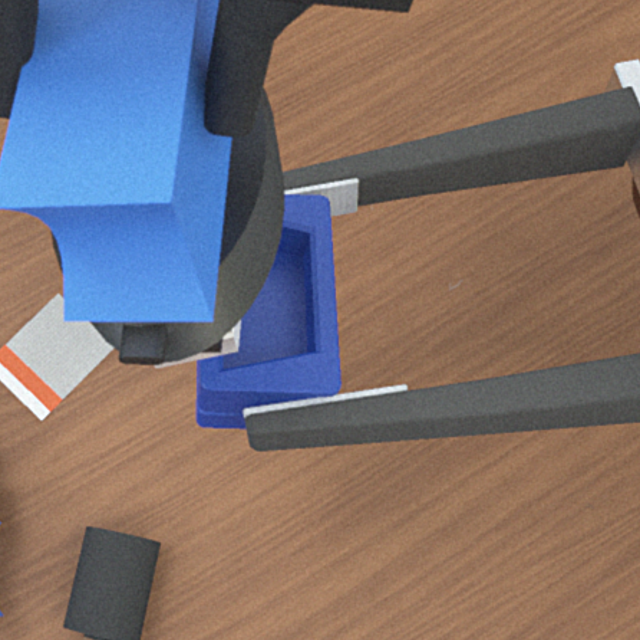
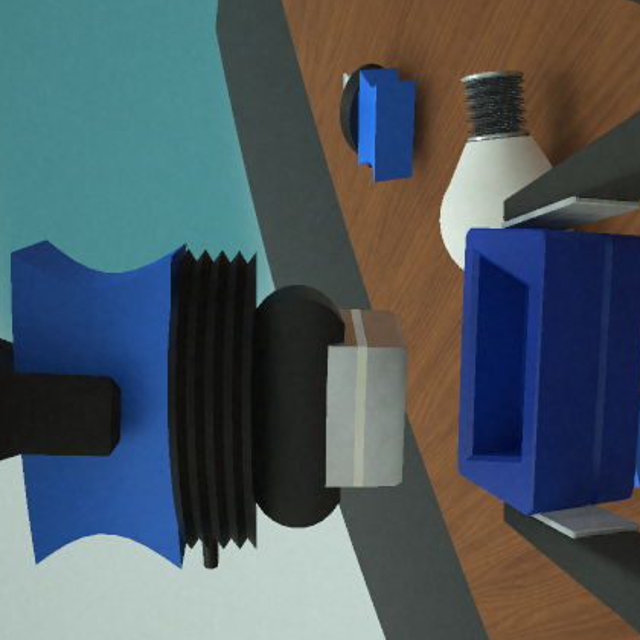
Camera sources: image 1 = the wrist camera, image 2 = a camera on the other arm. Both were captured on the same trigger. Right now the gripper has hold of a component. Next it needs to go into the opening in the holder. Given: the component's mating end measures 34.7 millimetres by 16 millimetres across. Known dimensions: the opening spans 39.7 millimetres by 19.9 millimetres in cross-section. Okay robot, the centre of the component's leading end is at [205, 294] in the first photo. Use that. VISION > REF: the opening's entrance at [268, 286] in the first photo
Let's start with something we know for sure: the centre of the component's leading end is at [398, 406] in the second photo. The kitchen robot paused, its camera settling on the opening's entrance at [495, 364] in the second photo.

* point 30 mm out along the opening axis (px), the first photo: [285, 207]
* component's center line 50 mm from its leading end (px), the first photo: [148, 131]
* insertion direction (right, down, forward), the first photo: [-0.01, 0.42, 0.91]
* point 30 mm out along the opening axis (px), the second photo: [338, 371]
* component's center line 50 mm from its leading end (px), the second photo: [141, 402]
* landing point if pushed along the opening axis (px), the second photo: [459, 402]
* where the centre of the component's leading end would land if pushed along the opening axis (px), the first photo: [202, 324]

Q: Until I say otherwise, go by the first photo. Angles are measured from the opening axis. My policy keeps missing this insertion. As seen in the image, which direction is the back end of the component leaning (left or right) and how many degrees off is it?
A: Left, 13 degrees

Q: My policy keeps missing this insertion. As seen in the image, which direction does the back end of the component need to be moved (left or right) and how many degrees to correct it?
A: Right, 13 degrees

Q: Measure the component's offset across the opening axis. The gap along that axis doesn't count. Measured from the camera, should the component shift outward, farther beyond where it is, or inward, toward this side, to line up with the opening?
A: Outward

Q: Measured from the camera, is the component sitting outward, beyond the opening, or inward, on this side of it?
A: Inward

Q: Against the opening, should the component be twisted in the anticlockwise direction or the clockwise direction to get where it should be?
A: anticlockwise

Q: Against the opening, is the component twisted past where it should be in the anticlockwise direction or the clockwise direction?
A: clockwise
